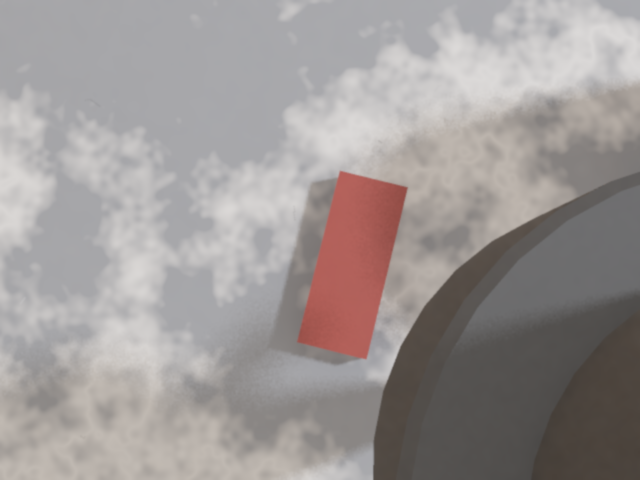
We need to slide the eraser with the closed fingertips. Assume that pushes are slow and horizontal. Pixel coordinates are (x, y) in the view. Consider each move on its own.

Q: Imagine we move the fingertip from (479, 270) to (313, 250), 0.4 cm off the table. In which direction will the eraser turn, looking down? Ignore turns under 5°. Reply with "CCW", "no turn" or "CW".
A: CCW

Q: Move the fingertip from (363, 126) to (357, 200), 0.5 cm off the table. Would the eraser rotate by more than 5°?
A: No

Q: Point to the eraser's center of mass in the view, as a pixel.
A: (352, 265)

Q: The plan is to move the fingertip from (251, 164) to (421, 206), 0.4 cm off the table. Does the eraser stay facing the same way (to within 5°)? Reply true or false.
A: false

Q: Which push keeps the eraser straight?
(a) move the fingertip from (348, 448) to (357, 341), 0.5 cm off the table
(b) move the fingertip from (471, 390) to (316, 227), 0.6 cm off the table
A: (a)

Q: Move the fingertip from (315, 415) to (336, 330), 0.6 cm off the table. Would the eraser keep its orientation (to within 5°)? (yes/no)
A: yes

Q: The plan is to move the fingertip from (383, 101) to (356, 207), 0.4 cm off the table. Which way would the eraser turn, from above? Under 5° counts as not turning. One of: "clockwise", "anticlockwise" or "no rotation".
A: no rotation

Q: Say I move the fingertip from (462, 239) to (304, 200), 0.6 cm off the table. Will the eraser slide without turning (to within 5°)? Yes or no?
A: No

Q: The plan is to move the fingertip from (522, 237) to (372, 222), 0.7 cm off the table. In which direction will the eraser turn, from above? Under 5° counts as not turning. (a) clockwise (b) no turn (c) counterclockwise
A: c
